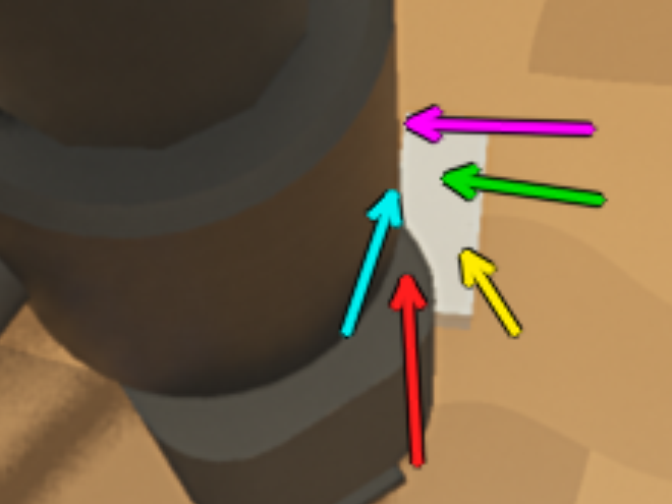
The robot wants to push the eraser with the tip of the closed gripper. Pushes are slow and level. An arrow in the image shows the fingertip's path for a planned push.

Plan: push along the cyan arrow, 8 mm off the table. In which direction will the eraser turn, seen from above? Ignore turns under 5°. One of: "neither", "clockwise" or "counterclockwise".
neither
